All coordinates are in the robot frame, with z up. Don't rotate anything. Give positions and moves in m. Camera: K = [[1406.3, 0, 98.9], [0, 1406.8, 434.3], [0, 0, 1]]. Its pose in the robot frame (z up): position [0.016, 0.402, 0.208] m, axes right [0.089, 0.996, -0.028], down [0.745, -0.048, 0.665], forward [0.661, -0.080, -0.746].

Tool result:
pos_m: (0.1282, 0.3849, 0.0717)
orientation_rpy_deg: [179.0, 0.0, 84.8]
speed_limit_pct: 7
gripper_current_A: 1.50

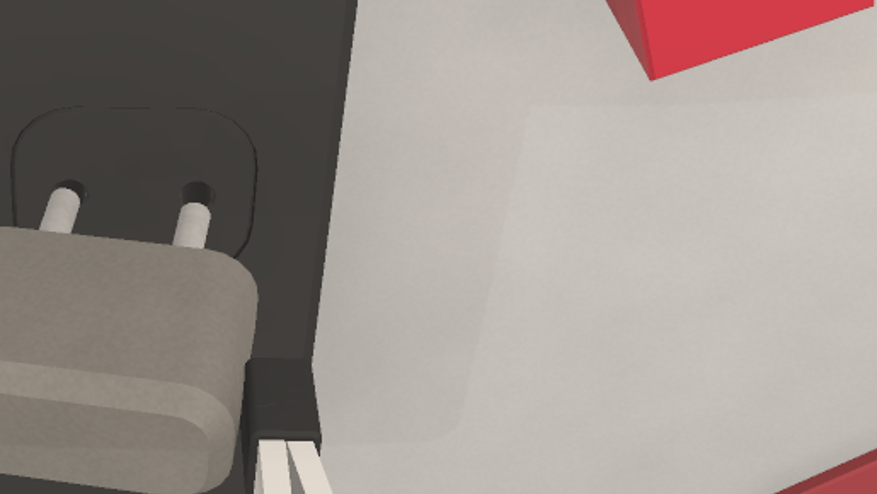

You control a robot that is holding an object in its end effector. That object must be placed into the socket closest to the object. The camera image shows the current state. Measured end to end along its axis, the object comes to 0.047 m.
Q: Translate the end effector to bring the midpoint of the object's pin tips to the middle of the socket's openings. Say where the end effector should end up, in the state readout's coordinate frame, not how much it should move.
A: (0.1318, 0.3849, 0.0634)
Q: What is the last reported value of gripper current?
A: 1.50 A
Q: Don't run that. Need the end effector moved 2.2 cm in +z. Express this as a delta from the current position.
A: (0.0000, 0.0000, 0.0220)
